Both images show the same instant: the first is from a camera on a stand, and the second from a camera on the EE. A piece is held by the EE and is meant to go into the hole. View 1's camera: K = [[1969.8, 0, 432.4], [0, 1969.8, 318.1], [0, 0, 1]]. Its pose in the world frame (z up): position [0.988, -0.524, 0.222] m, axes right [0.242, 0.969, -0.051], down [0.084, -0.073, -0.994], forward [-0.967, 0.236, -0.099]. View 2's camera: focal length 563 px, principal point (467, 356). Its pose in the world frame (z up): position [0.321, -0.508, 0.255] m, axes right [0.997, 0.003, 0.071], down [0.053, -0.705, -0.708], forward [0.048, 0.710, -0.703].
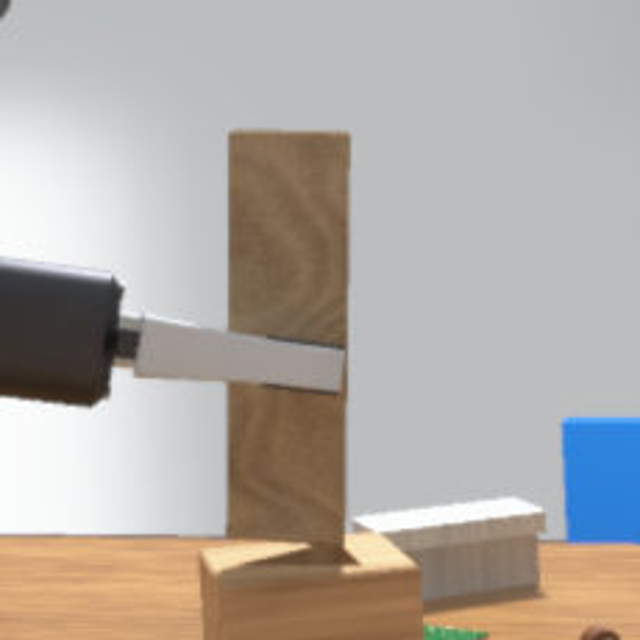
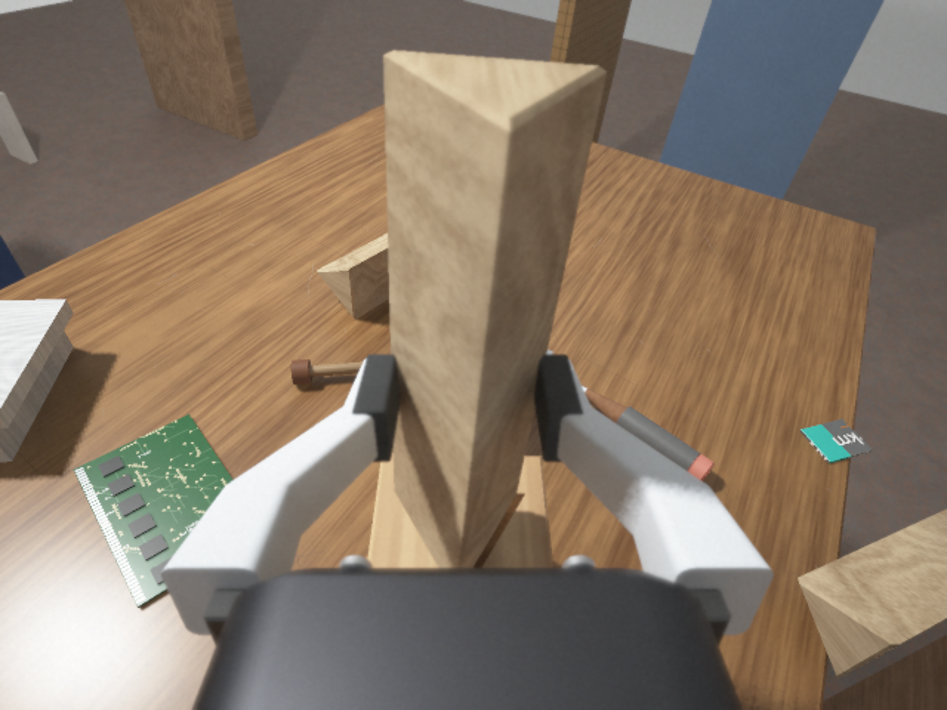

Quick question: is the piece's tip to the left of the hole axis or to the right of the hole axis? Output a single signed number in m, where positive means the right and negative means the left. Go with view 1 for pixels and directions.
-0.0049
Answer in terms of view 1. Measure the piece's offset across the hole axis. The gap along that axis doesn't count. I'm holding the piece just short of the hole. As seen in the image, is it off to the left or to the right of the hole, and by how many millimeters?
To the left, 4.9 mm
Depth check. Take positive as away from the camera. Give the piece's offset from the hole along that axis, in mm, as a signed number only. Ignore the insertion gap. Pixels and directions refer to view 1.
+2.1
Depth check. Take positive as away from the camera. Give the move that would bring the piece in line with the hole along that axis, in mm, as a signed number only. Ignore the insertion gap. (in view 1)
-2.1
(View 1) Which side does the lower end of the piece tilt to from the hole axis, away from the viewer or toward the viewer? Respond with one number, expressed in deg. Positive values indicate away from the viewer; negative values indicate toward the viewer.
-1
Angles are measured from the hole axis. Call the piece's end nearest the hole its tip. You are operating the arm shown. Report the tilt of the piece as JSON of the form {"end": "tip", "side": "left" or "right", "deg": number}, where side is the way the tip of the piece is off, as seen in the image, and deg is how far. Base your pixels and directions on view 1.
{"end": "tip", "side": "left", "deg": 4}
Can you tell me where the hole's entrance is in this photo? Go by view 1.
(312, 556)
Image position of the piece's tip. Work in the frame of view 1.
(297, 537)
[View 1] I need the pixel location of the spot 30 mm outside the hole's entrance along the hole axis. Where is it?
(307, 470)
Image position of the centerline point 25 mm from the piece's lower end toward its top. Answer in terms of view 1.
(298, 465)
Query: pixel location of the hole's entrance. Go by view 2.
(462, 524)
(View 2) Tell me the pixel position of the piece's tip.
(455, 525)
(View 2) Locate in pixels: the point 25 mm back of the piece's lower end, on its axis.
(459, 479)
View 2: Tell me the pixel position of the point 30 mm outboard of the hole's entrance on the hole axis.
(469, 475)
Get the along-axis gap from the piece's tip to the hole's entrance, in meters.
0.0067
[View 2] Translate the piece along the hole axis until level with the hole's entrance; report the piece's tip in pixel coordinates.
(454, 535)
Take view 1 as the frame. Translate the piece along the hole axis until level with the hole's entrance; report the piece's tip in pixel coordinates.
(298, 556)
